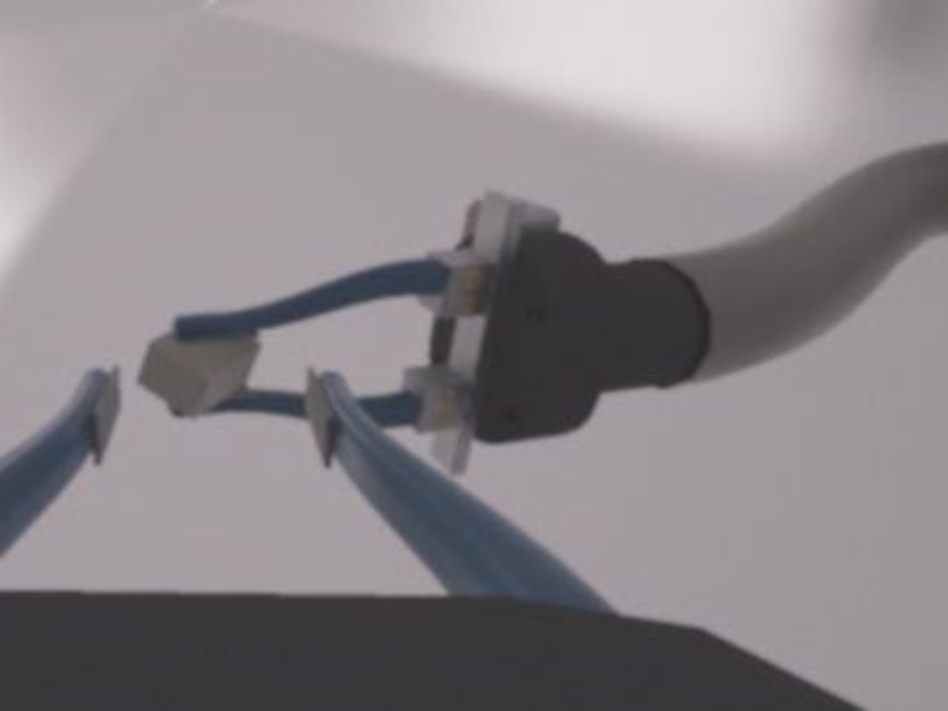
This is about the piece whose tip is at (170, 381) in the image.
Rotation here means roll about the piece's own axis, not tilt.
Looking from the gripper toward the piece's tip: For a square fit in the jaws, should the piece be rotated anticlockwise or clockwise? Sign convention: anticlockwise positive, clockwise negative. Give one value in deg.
-14
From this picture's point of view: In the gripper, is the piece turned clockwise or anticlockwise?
Clockwise
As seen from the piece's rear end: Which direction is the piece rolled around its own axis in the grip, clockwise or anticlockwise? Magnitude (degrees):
Anticlockwise, 14 degrees
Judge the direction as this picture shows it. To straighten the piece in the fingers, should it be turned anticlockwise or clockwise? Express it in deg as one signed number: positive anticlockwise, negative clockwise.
14
